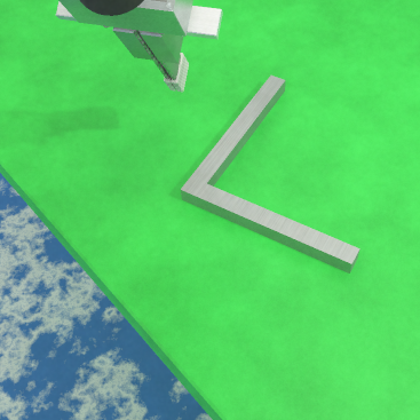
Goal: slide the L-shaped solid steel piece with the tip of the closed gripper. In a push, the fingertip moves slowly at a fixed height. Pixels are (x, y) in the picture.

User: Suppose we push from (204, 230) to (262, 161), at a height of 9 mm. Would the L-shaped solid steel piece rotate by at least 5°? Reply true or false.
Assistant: false
